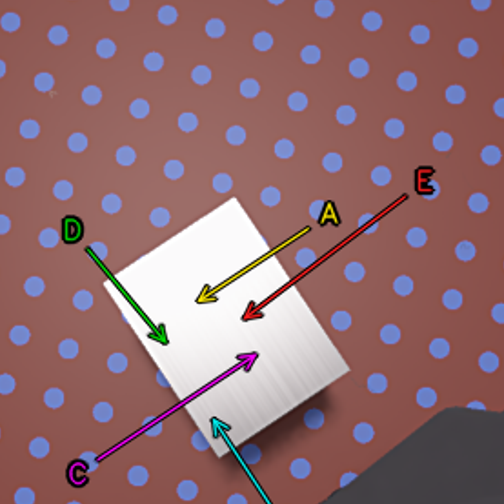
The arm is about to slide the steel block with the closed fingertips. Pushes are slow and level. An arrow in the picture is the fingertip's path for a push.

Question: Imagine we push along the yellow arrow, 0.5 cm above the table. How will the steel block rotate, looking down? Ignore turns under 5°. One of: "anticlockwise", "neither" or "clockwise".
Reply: anticlockwise
